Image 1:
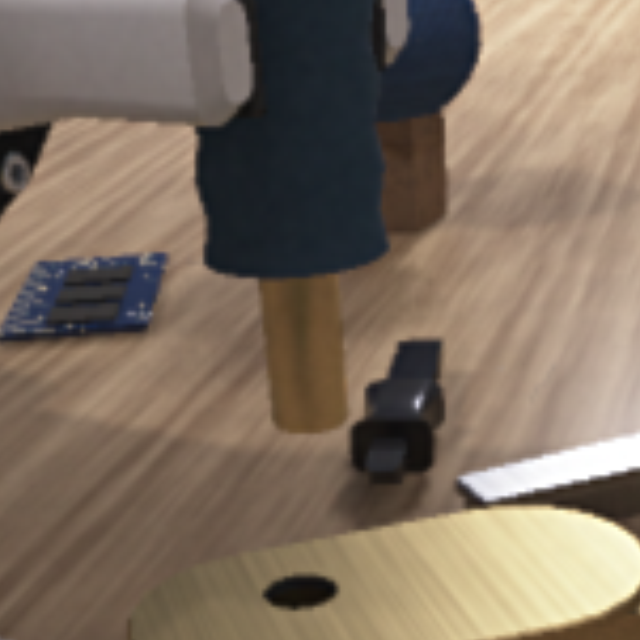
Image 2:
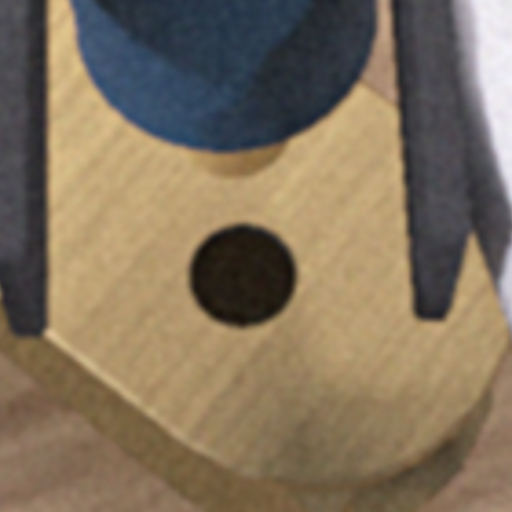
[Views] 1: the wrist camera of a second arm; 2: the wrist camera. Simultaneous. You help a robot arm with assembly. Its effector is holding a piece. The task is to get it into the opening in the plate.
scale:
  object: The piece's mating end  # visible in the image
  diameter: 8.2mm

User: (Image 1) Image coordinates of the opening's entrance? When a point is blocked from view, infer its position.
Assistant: (300, 591)
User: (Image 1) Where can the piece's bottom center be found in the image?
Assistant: (311, 420)
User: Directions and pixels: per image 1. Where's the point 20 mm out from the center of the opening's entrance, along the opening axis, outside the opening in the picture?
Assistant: (284, 427)
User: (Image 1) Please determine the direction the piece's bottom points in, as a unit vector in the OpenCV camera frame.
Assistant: [0.07, 0.88, 0.47]
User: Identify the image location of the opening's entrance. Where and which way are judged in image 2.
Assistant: (242, 275)
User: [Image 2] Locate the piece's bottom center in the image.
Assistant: (234, 125)
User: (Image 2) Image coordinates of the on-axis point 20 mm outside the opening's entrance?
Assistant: (239, 179)
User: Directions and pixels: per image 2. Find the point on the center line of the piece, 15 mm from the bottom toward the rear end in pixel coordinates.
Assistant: (227, 33)
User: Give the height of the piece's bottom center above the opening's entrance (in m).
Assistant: 0.021 m
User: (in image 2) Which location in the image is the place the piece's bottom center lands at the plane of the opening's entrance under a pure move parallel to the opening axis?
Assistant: (238, 232)
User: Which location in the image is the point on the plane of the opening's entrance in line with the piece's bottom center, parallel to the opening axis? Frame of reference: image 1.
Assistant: (327, 597)
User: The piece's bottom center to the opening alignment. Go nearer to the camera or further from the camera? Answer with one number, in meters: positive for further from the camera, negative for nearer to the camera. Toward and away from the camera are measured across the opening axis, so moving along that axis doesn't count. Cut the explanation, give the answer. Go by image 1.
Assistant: 0.002
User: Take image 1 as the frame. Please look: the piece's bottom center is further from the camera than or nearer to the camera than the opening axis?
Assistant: nearer
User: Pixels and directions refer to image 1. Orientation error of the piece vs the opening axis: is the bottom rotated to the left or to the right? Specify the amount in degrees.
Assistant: 0°
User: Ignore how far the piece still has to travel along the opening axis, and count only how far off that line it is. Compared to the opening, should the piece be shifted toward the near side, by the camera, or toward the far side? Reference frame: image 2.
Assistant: Toward the near side, 3 mm.
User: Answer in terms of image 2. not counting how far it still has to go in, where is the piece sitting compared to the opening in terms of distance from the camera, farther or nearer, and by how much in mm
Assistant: farther, 3 mm
